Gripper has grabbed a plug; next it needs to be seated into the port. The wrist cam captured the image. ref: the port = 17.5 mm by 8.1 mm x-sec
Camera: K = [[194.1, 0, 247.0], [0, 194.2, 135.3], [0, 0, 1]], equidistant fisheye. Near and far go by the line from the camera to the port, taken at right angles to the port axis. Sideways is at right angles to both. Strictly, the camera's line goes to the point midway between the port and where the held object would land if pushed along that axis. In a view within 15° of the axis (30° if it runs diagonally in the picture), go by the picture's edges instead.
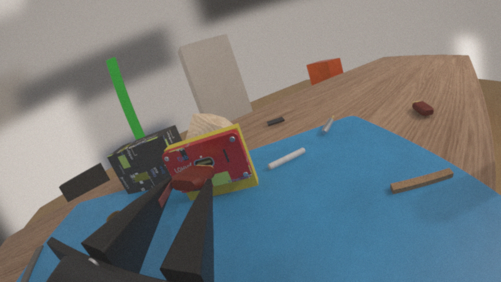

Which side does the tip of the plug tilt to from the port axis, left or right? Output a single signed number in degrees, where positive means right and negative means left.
11
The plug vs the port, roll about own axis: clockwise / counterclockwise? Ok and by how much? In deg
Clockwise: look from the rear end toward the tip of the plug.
16° clockwise
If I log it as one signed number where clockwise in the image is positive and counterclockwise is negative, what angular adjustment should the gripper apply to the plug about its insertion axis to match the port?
-16°
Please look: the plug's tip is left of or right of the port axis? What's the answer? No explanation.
right
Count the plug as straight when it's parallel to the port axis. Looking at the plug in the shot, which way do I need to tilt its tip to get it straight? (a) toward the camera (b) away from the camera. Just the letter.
a
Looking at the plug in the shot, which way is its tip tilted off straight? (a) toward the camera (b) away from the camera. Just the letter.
b
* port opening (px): (203, 163)
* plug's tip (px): (204, 169)
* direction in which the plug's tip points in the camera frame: [0.11, -0.08, 0.99]
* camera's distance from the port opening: 17.8 cm
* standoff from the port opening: 13 mm
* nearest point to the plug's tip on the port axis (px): (200, 170)
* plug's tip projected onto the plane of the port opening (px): (207, 162)
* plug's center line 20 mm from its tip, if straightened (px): (198, 182)
